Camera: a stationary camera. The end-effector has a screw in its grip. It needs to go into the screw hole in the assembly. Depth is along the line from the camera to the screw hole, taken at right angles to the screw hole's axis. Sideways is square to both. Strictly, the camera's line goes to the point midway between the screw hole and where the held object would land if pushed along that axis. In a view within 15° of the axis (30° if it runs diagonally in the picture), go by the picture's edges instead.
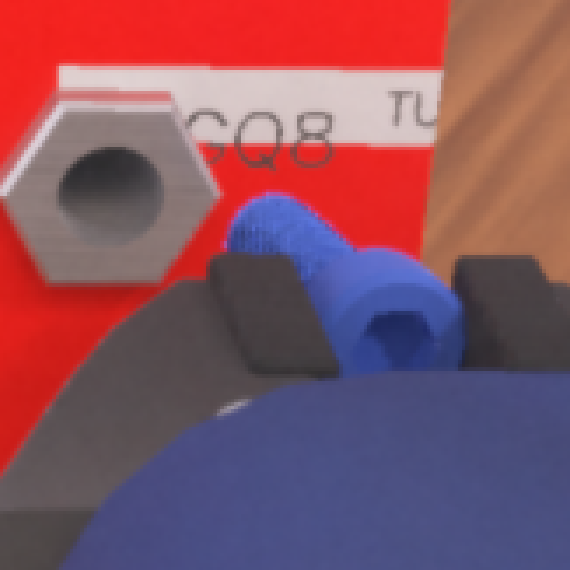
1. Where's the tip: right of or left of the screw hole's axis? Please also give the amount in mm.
Right, 8.1 mm

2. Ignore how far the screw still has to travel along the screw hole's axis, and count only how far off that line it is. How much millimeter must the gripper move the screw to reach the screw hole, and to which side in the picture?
8.1 mm to the left

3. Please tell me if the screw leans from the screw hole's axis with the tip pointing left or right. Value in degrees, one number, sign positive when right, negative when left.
-10

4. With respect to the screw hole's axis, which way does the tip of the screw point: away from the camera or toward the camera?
Away

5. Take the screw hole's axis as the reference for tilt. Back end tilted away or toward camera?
toward

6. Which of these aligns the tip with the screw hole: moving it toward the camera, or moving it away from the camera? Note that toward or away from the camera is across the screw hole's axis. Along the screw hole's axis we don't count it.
Toward

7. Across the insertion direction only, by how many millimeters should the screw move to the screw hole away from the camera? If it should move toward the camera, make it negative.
-3.5 mm
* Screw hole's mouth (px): [110, 197]
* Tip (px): [270, 239]
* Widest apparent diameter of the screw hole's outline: 109 px
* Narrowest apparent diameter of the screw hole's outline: 99 px
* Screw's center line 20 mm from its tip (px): [381, 339]
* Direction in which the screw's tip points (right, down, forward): [-0.25, -0.36, 0.90]
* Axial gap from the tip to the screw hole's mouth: 7.1 mm
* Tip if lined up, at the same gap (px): [127, 242]
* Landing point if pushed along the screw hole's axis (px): [250, 194]
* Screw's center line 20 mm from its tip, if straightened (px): [331, 378]
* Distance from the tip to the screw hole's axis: 8.8 mm
